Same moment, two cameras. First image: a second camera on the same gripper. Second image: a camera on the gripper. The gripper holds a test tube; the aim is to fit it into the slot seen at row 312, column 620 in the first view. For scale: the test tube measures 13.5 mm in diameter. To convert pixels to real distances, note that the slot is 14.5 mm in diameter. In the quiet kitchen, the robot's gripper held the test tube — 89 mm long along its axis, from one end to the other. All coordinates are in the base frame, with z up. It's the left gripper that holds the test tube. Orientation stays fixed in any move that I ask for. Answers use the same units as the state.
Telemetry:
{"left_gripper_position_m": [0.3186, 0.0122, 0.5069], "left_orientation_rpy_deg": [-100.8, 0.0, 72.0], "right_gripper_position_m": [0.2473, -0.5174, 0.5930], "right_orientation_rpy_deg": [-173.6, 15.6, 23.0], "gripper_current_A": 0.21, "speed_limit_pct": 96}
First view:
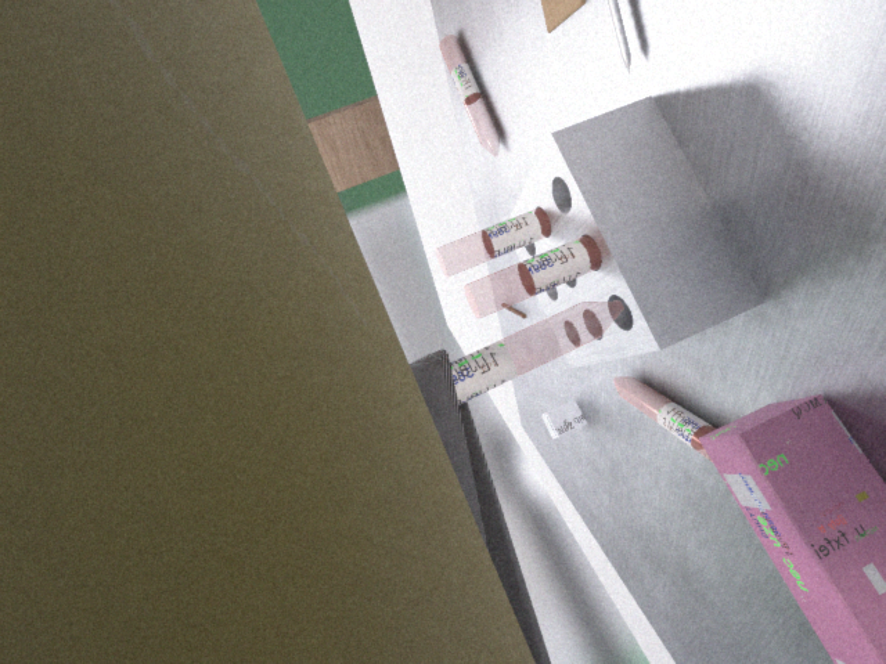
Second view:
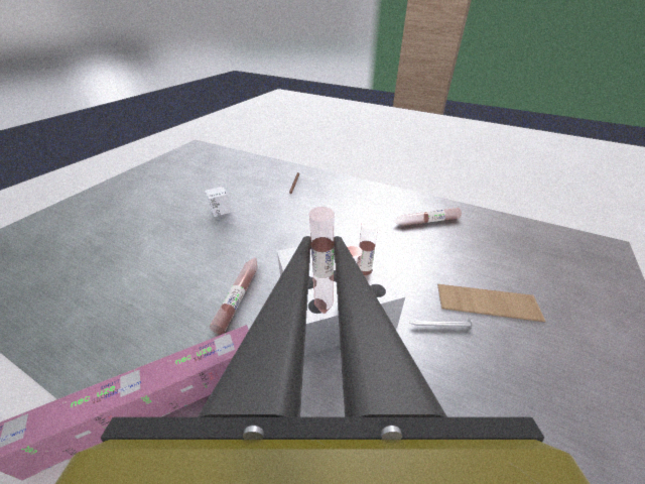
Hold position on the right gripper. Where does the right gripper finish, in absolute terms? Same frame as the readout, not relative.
[0.2473, -0.5174, 0.5930]
